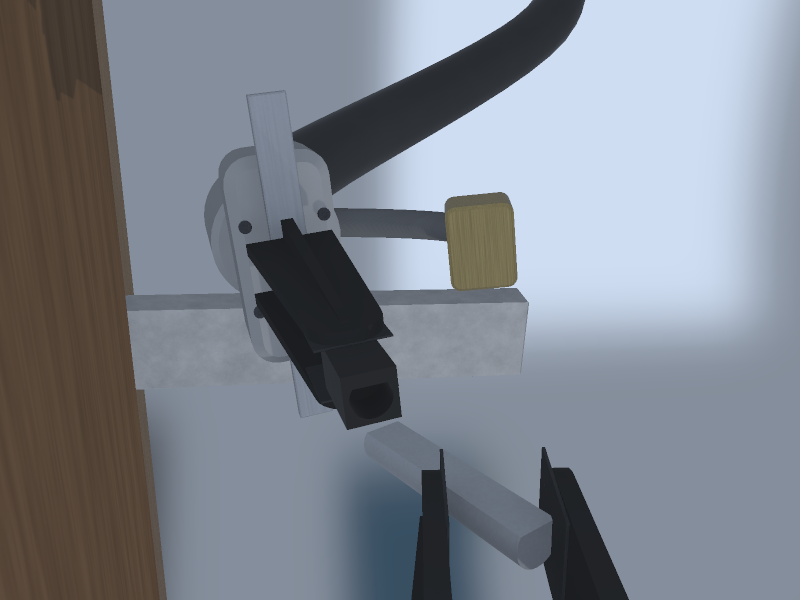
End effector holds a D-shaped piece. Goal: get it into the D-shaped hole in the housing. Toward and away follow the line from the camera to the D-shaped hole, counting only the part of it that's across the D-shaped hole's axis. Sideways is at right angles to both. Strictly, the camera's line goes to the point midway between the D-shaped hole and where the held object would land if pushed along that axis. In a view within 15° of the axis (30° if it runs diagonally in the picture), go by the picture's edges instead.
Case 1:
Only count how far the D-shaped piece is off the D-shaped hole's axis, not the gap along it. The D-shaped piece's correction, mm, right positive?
2.4 mm
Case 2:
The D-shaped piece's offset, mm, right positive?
-2.4 mm
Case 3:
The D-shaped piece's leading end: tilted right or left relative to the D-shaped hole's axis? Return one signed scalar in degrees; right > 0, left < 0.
-17
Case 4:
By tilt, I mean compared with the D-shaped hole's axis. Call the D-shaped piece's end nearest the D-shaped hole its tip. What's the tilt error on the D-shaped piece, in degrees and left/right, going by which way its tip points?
17° left
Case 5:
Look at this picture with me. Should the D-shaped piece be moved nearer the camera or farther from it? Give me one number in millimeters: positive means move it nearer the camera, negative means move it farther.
+3.7 mm
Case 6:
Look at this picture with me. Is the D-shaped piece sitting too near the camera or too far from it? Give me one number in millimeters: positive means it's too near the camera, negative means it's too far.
-3.7 mm
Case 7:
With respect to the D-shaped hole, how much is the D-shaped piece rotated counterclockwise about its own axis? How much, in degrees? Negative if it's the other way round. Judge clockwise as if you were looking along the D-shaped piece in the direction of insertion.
-4
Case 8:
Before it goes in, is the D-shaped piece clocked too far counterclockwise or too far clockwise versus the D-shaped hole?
clockwise
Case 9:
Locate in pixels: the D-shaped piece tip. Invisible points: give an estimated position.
(383, 438)
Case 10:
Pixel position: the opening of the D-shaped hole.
(371, 398)
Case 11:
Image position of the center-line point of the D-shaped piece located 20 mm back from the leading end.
(439, 476)
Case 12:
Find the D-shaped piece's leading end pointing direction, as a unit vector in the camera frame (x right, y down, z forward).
[-0.58, -0.23, 0.78]
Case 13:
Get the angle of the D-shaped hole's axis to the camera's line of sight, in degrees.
30
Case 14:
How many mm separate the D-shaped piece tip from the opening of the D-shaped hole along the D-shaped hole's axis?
11.6 mm
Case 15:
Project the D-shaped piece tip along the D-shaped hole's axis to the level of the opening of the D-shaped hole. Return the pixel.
(369, 415)
